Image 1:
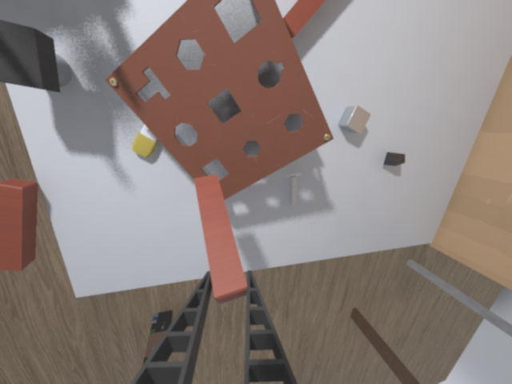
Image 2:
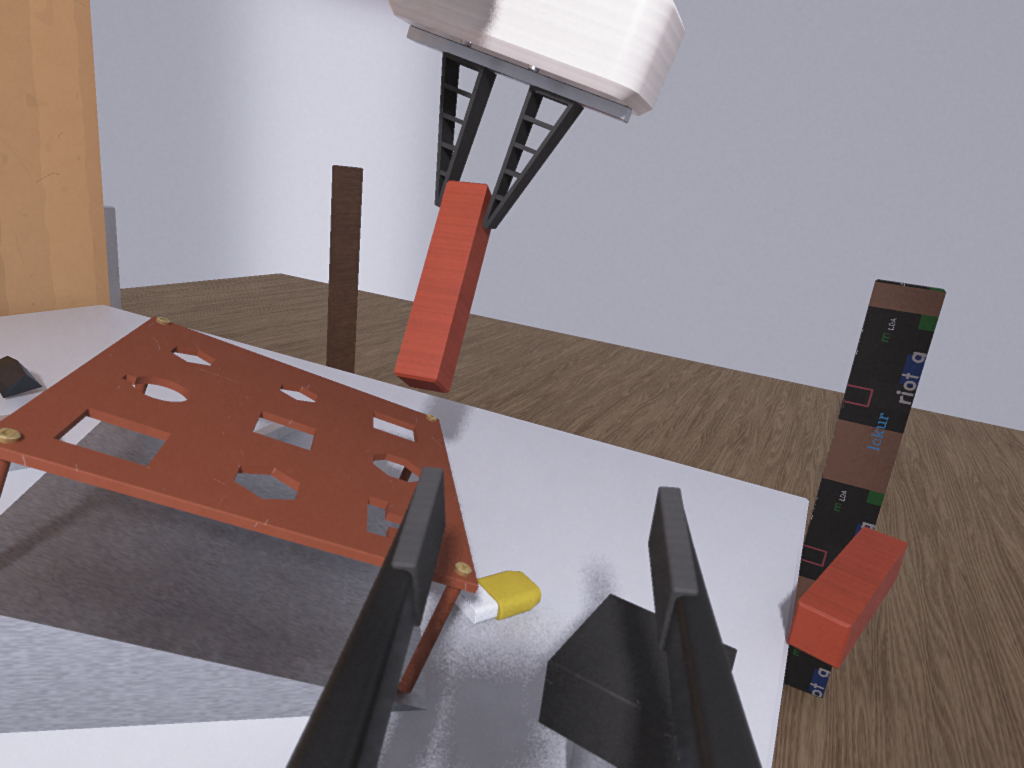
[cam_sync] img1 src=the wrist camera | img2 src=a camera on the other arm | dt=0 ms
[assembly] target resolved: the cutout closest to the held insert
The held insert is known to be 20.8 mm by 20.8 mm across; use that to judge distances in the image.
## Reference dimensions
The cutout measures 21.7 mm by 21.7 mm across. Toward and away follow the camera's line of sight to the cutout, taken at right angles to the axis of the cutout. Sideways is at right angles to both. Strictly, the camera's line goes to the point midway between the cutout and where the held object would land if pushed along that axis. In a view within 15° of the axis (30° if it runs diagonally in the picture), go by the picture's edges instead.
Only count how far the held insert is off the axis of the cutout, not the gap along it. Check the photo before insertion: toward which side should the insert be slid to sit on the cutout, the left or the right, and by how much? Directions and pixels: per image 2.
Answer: The left, 3.4 mm
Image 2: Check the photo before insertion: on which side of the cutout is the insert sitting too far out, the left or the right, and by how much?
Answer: The right, 3.4 mm
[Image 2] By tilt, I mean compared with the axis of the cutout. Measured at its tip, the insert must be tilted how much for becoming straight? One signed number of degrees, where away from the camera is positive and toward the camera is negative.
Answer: +27°
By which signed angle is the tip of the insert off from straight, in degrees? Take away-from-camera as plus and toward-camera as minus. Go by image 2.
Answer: -27°
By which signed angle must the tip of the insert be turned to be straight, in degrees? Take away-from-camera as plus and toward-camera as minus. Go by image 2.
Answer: +27°
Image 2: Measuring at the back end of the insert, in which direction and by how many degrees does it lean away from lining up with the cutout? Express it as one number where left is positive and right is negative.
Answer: +8°
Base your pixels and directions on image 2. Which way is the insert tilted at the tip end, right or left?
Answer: Right
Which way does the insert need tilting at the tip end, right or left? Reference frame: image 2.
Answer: Left
